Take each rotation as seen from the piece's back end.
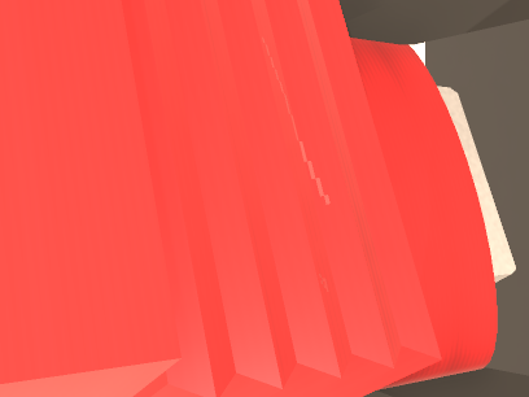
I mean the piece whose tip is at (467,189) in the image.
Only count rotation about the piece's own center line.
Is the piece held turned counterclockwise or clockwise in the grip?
counterclockwise

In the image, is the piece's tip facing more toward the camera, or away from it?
away
